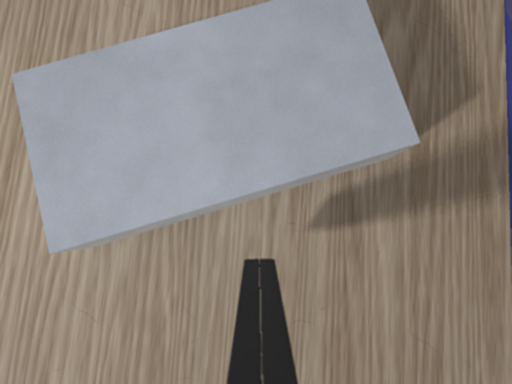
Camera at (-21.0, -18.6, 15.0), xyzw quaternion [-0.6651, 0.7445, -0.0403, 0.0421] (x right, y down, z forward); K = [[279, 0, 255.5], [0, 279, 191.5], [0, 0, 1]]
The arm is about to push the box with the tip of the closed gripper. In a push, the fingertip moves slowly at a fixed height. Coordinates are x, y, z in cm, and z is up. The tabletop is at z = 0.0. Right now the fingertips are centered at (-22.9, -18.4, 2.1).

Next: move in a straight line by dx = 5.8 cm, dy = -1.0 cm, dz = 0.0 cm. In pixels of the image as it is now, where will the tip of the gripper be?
(266, 141)

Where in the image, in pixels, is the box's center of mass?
(216, 120)

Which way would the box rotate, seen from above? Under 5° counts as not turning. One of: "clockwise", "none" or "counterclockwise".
counterclockwise
